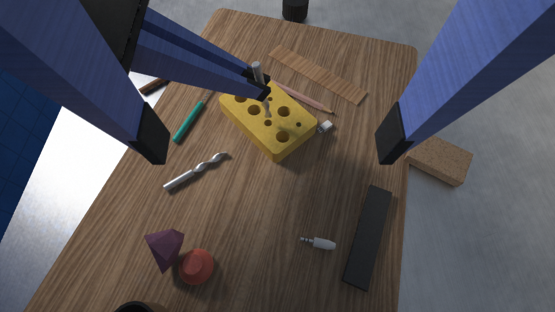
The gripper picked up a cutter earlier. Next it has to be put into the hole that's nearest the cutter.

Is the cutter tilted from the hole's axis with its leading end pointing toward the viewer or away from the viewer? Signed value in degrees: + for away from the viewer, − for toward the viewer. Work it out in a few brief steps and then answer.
Leading end at (268, 116)
50 mm back along its center line: (261, 85)
If it were straight, that would be at (267, 85)
The difference has a component of 0.5 px away from the viewer
At about 0.78 px/mm, that's 0.5 / 0.78 = 0.6 mm
Its back end leans asin(0.6 / 50) = 1° that way, so its leading end points toward the viewer
Answer: -1
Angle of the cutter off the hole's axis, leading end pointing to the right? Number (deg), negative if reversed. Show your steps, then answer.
Leading end at (268, 116)
50 mm back along its center line: (261, 85)
If it were straight, that would be at (267, 85)
The difference has a component of 6.4 px to the left
At about 1.03 px/mm, that's 6.4 / 1.03 = 6.2 mm
Its back end leans asin(6.2 / 50) = 7° that way, so its leading end points to the right
Answer: 7
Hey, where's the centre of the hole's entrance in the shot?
(268, 122)
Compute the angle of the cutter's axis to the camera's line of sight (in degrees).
38
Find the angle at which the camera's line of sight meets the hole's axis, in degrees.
35
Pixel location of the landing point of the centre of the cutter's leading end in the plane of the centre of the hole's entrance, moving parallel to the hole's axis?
(268, 122)
